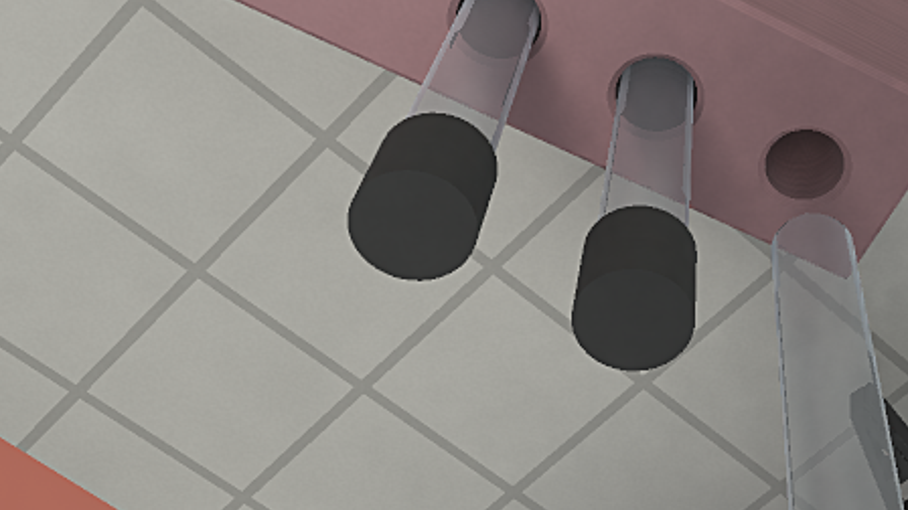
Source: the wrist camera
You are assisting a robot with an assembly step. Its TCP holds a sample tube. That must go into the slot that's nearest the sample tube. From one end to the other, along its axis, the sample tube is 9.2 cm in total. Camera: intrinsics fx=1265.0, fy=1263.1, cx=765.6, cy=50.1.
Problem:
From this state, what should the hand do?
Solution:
Tilt the sample tube's rear end 2° further from the camera, pivoting on its tip. Shift the sample tube 1.6 mm further from the camera. Then slide it straight in.
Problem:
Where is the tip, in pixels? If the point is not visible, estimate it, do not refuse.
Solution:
[811, 246]
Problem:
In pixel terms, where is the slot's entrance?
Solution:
[805, 168]
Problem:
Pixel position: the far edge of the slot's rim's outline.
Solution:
[809, 202]
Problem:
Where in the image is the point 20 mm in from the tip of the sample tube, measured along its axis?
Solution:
[823, 338]
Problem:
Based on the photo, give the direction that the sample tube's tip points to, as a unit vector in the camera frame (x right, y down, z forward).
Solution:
[-0.03, -0.37, 0.93]
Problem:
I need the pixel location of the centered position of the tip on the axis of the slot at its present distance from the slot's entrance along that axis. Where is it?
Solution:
[816, 256]
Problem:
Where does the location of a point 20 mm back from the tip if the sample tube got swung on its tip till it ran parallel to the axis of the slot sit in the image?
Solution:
[824, 344]
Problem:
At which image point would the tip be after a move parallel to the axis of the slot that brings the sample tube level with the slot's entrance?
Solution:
[800, 158]
